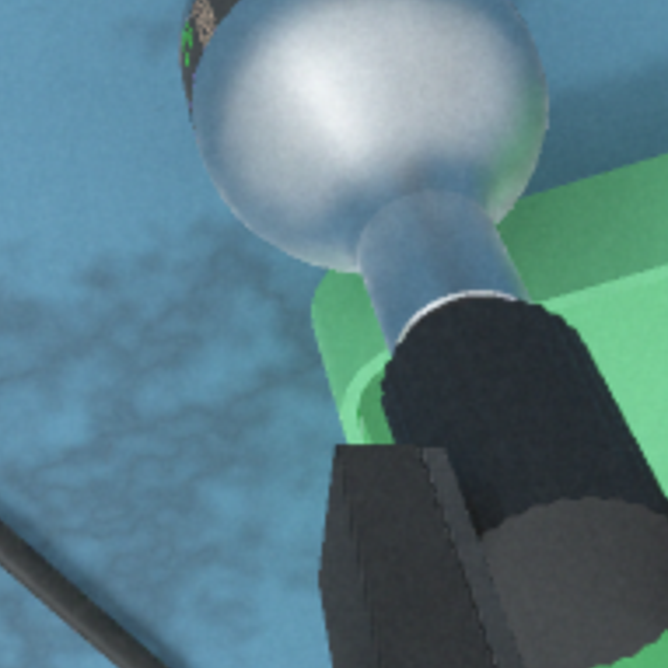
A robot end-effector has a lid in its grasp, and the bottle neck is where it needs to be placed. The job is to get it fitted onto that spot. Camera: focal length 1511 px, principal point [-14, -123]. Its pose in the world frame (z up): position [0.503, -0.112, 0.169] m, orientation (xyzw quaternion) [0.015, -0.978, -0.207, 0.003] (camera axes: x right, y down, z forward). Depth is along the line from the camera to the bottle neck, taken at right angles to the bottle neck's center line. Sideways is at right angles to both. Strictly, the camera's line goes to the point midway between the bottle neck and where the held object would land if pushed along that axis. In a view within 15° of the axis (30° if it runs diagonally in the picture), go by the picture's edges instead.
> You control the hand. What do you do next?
It's lined up and straight, so guide it straight on.

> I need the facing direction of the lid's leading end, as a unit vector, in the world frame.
[0.00, 0.00, -1.00]

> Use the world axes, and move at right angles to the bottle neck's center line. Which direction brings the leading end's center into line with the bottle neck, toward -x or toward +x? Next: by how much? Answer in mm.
0.2 mm +x
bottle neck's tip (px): [471, 353]
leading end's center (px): [484, 381]
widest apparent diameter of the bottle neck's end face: 156 px
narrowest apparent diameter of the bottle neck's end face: 117 px
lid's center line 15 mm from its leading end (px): [528, 483]
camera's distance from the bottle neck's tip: 19.2 cm
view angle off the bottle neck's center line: 44 degrees
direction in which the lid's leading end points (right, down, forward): [0.00, -0.40, 0.91]
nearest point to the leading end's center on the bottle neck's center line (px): [483, 380]
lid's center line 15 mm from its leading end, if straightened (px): [528, 483]
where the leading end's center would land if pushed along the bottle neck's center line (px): [473, 354]
